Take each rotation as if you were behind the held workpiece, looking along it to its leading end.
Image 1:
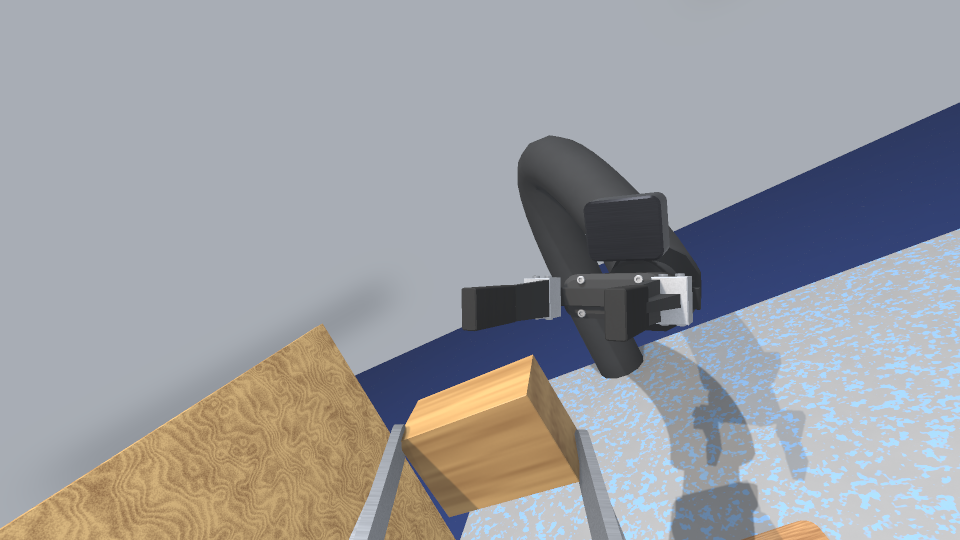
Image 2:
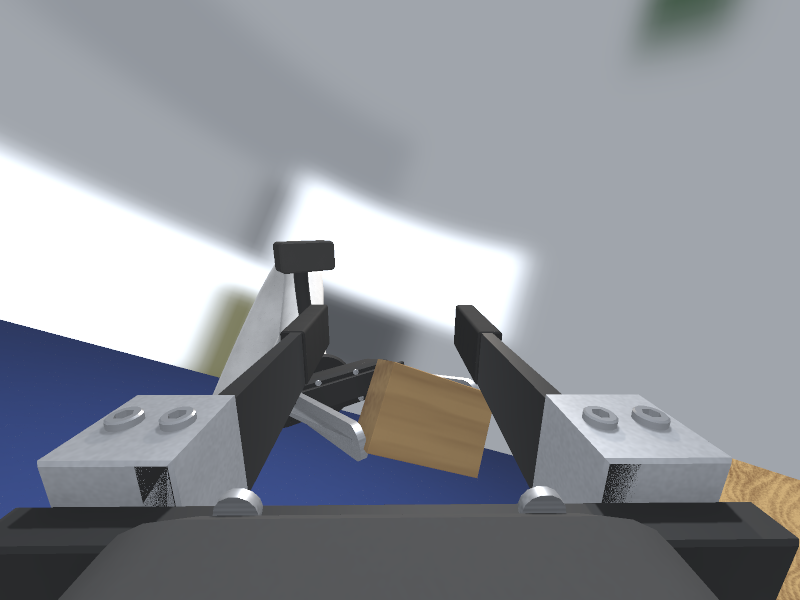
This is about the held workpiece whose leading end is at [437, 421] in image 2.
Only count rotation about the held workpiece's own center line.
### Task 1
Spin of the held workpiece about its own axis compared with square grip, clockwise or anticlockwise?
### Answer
anticlockwise
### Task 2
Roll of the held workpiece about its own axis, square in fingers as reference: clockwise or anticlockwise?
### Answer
anticlockwise
